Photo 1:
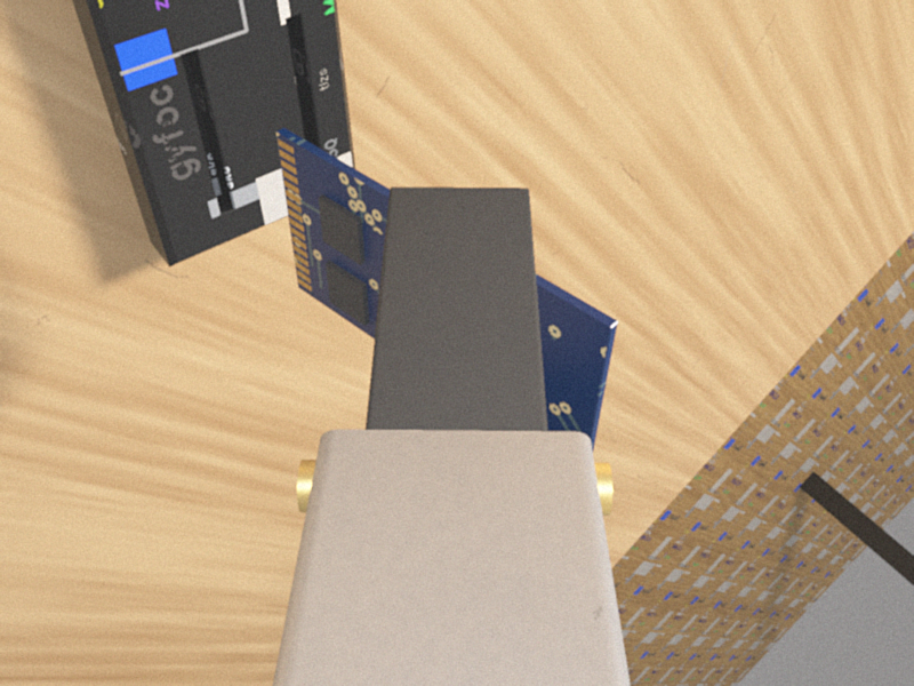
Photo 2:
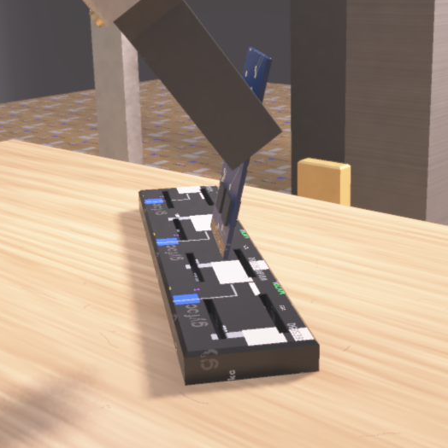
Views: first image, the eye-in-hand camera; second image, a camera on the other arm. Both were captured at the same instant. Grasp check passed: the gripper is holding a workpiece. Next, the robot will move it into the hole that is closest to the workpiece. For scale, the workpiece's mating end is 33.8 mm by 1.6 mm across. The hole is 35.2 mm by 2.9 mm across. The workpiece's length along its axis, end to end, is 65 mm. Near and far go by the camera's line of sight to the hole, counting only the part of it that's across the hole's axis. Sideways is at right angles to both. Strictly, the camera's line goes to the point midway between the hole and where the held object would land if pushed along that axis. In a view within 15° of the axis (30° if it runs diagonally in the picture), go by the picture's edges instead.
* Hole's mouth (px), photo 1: (209, 138)
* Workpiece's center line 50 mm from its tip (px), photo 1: (517, 356)
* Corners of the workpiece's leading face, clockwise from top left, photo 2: (209, 226), (214, 227), (227, 260), (222, 259)
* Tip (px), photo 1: (290, 212)
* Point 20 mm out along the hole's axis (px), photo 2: (212, 263)
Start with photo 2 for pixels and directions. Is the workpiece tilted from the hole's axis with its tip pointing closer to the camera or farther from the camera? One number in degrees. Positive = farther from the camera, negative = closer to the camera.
-1
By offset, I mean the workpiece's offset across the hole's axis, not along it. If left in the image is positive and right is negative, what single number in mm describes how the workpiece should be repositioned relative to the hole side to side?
+2.0 mm
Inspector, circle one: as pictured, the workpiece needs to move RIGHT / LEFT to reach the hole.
Left
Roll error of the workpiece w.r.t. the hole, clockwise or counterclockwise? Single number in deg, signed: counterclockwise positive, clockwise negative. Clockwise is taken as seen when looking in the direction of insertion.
-2
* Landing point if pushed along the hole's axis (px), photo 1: (219, 137)
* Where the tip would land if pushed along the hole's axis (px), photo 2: (220, 317)
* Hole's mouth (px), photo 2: (214, 317)
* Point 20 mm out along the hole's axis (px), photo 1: (259, 191)
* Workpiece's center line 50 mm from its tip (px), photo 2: (249, 98)
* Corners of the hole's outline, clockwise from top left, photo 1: (181, 55), (197, 50), (234, 209), (221, 214)
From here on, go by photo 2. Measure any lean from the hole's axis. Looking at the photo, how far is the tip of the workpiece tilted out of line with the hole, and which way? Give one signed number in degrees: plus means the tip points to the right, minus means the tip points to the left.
-13°
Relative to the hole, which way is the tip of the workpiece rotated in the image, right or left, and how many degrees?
Left, 13 degrees
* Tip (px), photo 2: (218, 242)
